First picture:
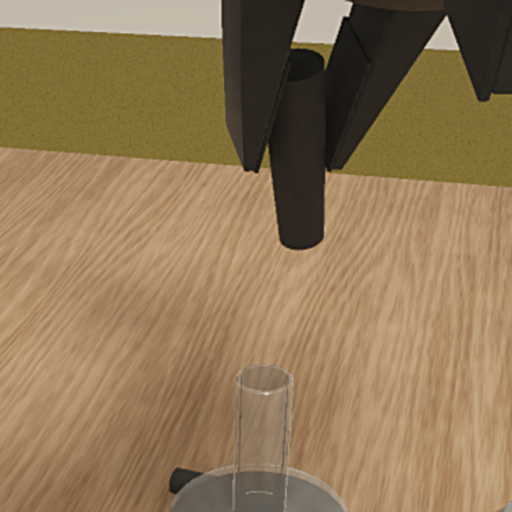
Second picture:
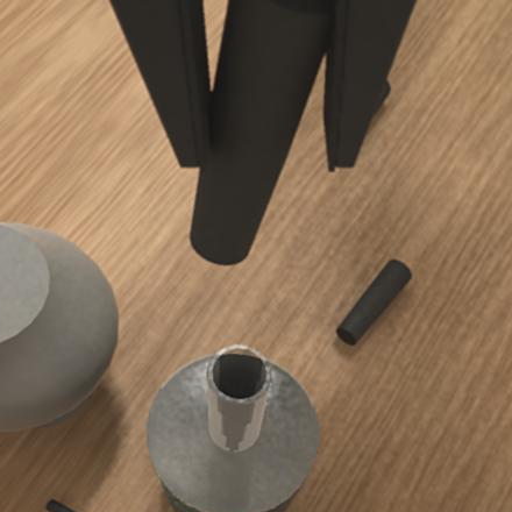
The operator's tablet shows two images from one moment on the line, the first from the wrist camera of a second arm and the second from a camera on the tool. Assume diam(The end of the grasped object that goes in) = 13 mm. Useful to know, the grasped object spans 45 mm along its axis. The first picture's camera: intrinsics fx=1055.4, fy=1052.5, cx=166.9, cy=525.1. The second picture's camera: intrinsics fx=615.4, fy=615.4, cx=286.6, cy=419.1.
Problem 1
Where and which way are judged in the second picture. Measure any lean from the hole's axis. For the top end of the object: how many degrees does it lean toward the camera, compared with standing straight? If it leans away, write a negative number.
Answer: -11°
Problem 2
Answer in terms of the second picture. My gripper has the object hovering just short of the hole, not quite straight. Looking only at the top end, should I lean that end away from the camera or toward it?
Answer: Toward the camera.
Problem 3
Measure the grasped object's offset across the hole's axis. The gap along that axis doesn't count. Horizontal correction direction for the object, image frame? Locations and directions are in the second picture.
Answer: right
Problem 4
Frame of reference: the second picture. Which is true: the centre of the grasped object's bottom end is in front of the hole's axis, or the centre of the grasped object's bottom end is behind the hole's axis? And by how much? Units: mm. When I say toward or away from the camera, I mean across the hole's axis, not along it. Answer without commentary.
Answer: 7.8 mm behind
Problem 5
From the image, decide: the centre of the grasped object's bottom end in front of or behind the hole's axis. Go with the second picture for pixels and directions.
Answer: Behind
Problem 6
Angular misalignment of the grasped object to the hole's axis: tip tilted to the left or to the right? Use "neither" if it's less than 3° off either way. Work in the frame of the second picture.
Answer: Left
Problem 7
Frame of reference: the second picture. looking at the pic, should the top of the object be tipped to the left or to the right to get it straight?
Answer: left
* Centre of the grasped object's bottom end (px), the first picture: (301, 236)
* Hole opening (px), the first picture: (264, 378)
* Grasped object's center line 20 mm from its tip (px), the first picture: (297, 165)
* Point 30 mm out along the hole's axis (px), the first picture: (268, 278)
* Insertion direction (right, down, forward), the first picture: [0.02, 0.78, 0.62]
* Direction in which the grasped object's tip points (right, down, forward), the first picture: [0.14, 0.61, 0.78]
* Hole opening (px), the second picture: (239, 373)
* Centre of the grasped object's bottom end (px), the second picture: (220, 241)
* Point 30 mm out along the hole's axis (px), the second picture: (244, 317)
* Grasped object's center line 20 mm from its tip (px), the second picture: (244, 150)
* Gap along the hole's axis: 44.2 mm
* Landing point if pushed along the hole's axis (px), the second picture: (219, 343)
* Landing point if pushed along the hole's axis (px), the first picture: (292, 389)
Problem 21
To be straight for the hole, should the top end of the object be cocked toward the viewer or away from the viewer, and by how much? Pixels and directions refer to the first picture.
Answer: Away from the viewer, 14°
